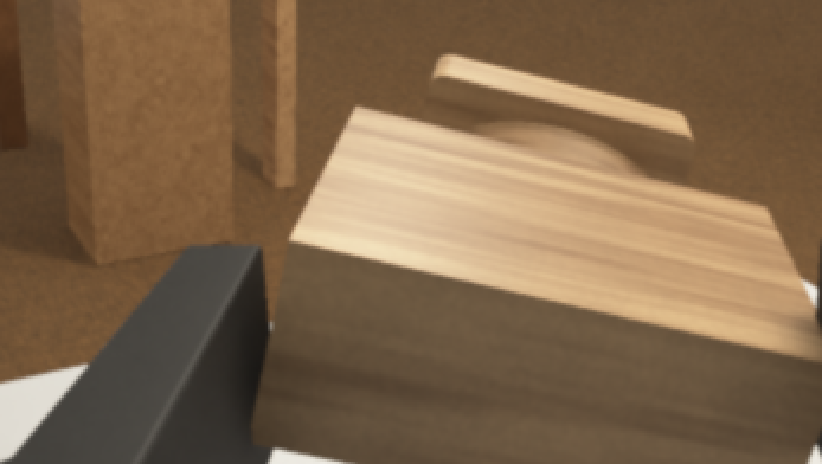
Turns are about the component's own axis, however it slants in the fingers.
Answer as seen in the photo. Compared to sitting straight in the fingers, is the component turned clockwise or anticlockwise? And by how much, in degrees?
15° clockwise
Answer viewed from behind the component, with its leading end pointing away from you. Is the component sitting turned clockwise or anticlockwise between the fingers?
Clockwise
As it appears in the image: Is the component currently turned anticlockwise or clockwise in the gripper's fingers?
Clockwise
